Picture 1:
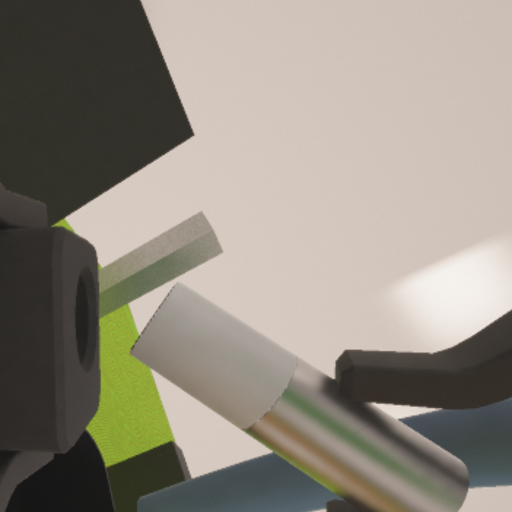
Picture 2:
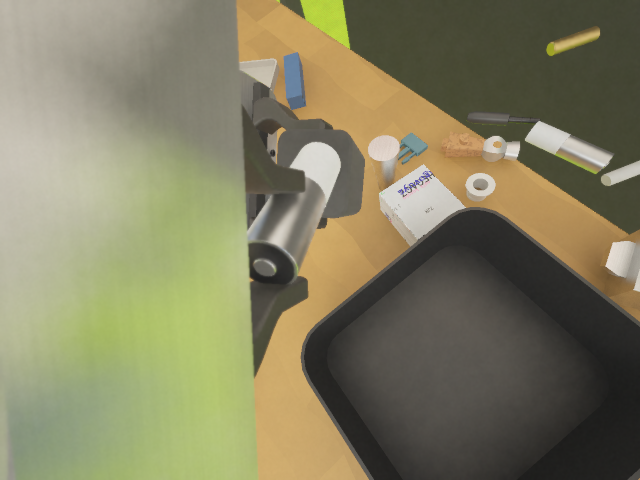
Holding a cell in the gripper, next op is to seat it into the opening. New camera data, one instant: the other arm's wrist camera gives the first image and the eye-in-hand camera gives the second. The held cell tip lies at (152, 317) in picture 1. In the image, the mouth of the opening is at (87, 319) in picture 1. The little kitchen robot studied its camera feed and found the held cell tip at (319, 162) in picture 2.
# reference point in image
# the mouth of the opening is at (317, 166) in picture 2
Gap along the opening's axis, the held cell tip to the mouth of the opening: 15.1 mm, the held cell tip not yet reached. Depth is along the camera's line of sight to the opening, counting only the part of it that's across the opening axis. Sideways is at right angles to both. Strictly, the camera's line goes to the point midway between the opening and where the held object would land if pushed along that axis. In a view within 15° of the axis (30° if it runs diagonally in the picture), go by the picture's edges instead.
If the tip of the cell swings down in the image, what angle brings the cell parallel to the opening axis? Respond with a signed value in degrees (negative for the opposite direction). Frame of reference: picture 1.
34
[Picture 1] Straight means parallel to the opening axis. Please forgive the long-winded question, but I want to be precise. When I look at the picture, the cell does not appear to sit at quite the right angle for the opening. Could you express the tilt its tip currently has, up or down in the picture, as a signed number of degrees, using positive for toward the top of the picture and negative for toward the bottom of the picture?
+34°
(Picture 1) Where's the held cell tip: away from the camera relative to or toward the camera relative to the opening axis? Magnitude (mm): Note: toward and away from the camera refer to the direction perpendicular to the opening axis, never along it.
4.5 mm away
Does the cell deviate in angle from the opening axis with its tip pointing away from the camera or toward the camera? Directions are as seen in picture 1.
Toward
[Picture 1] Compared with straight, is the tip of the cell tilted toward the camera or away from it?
The tip is tilted 2° toward the camera.
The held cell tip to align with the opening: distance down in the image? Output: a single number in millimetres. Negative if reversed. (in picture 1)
0.4
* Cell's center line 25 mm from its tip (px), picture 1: (243, 376)
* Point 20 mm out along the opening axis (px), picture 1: (173, 318)
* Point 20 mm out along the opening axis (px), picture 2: (307, 161)
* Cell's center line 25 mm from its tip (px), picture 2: (305, 190)
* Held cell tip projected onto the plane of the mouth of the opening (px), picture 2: (326, 166)
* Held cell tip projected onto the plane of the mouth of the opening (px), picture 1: (91, 317)
